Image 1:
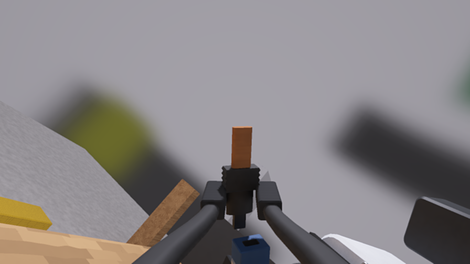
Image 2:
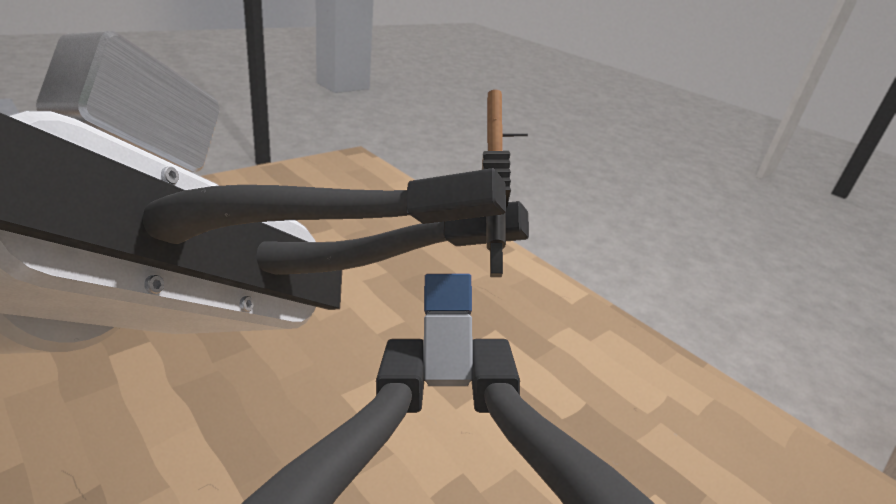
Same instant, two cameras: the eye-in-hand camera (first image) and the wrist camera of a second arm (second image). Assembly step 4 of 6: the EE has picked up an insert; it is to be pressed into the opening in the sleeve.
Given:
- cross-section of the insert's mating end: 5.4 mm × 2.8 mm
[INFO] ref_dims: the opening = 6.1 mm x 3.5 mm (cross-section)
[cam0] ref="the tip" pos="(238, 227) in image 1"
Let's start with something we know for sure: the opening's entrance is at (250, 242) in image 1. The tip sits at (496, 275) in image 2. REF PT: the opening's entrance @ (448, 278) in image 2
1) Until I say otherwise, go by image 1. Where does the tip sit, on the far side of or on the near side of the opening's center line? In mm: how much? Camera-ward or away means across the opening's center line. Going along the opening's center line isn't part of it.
9.9 mm to the far side
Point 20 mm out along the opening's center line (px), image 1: (252, 196)
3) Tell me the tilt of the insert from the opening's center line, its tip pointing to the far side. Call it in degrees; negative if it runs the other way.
-0.4
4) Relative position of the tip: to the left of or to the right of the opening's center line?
Left
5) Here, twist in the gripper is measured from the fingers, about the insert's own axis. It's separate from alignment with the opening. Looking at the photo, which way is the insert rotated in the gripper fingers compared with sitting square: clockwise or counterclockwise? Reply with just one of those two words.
counterclockwise
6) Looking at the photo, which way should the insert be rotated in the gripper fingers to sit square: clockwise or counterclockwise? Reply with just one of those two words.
clockwise
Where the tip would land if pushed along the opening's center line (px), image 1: (238, 228)
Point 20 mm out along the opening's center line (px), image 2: (448, 195)
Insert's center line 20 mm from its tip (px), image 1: (240, 184)
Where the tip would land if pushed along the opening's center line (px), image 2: (496, 279)
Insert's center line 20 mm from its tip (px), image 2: (495, 193)
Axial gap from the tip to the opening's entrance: 0.8 mm
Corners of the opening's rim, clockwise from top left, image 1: (242, 241), (255, 238), (259, 243), (245, 246)
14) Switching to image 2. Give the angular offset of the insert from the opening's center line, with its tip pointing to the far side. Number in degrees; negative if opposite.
0.0
